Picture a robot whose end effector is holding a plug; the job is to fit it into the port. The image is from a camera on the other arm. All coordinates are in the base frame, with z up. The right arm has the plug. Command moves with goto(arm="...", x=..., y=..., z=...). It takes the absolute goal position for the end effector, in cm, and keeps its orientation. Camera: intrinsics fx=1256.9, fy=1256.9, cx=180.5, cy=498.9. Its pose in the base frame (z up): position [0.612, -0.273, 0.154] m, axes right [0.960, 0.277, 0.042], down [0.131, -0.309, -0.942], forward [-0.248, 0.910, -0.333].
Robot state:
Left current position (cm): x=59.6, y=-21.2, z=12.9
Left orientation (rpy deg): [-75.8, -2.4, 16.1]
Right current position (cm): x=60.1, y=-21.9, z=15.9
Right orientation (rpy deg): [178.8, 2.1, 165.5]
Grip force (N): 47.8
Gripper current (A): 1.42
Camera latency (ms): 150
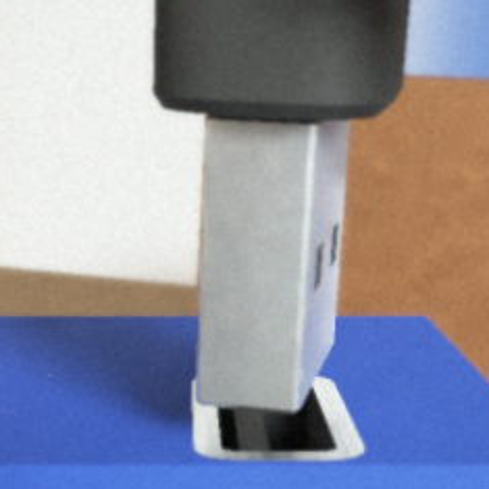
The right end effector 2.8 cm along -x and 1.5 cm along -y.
goto(arm="right", x=57.3, y=-23.4, z=15.9)

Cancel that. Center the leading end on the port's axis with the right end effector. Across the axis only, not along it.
goto(arm="right", x=60.1, y=-21.9, z=15.9)
